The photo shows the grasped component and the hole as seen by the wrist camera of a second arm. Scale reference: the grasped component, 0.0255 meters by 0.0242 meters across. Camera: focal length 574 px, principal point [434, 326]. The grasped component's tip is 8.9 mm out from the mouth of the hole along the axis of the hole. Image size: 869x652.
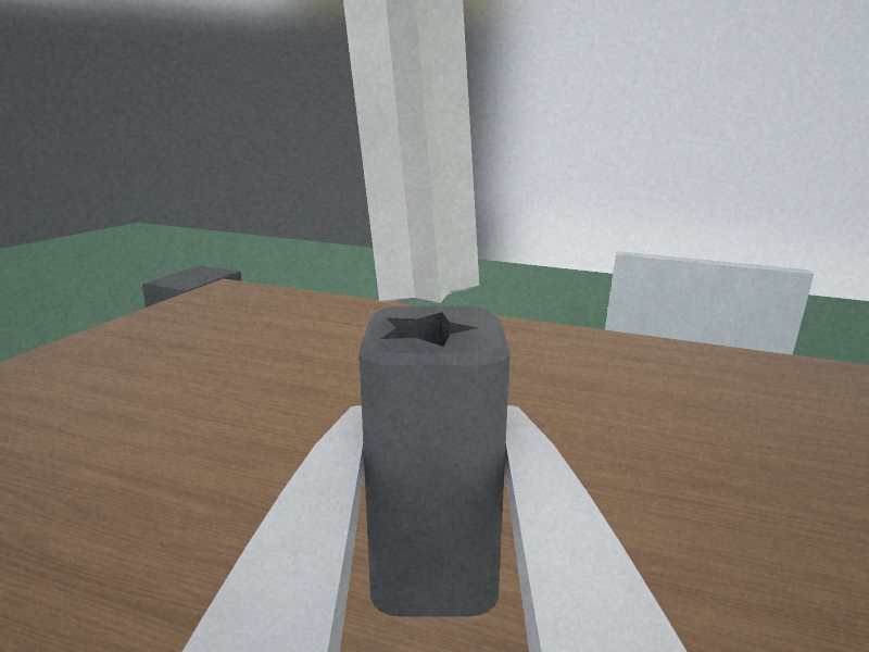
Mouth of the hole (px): [426, 327]
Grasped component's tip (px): [426, 291]
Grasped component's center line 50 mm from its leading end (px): [406, 76]
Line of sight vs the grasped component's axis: 74°
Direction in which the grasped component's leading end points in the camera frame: [0.08, 0.94, 0.34]
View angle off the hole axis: 70°
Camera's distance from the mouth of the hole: 14.6 cm
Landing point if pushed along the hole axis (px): [426, 324]
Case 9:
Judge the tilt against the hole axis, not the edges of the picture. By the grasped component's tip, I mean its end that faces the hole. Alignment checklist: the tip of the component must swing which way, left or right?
left
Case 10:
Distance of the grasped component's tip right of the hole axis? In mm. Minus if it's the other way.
0.1
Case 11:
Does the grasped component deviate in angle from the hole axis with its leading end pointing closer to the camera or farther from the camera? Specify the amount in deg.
0°
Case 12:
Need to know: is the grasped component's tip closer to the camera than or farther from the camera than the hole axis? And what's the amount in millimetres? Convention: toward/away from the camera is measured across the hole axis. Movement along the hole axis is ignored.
Farther, 2.5 mm
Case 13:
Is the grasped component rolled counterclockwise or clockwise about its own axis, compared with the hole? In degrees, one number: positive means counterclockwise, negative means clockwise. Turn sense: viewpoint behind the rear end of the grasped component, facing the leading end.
-3
